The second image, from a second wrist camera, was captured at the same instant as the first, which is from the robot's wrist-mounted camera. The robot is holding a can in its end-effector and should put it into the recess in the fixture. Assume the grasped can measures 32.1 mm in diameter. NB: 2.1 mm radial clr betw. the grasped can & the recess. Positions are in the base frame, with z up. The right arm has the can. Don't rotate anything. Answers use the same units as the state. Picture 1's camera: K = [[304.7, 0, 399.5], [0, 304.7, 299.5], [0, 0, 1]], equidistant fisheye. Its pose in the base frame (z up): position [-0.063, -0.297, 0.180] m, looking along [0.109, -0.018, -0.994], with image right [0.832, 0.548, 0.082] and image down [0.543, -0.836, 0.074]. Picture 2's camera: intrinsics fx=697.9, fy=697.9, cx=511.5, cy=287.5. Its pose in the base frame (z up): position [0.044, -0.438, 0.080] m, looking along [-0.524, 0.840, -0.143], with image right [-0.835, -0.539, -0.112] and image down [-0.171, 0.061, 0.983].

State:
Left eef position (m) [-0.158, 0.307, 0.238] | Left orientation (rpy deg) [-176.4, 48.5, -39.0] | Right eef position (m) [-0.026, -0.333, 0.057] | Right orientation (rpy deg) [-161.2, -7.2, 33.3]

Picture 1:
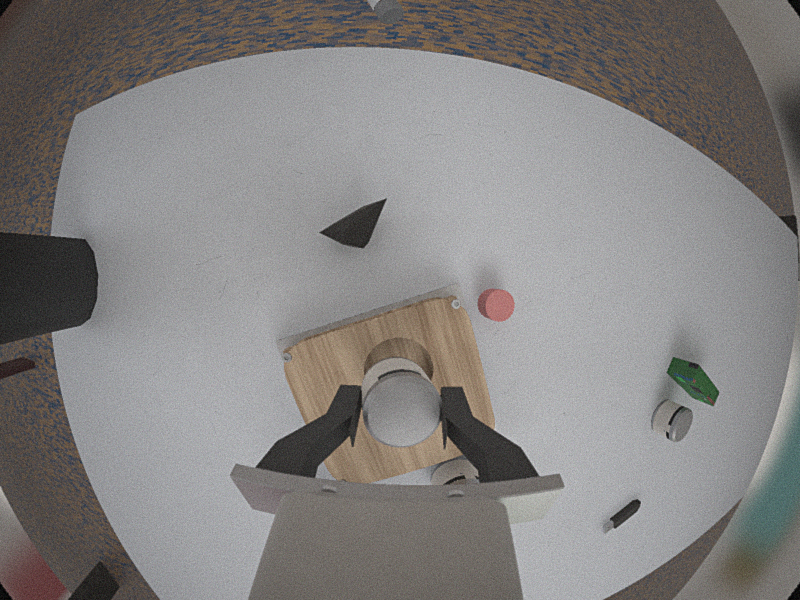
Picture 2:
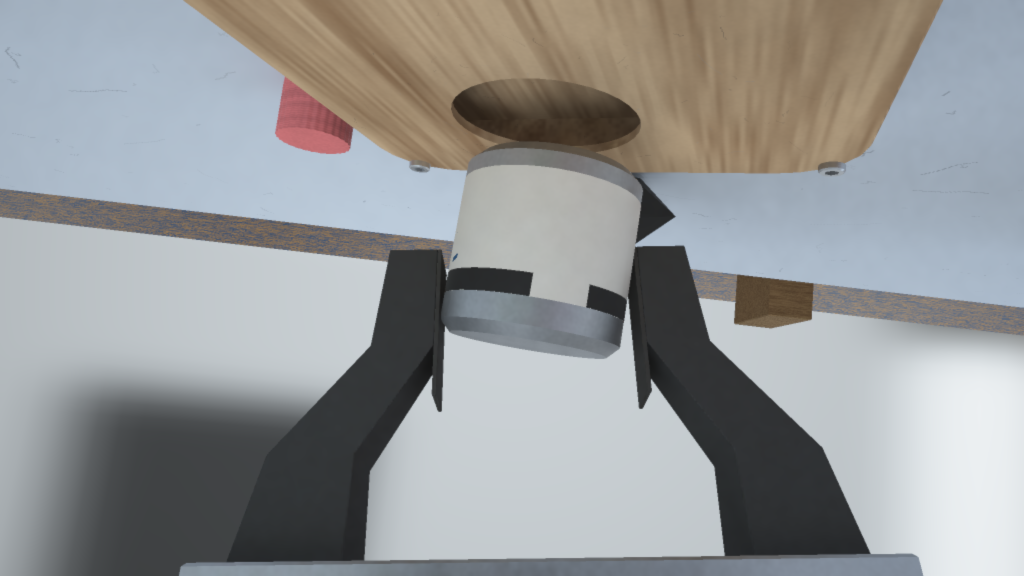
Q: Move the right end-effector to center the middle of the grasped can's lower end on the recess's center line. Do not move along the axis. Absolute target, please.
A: [-0.026, -0.328, 0.057]
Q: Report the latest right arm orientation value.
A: [-161.2, -7.2, 33.3]
